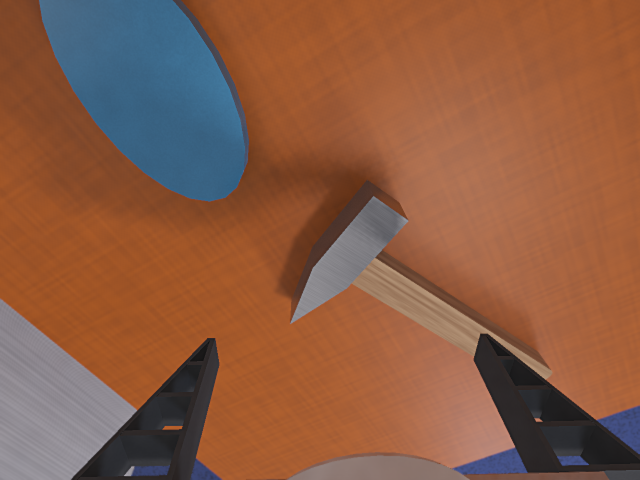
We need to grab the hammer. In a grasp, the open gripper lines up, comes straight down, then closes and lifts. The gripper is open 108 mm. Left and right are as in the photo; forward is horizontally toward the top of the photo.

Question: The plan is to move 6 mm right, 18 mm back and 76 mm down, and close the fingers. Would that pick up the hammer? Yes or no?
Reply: No
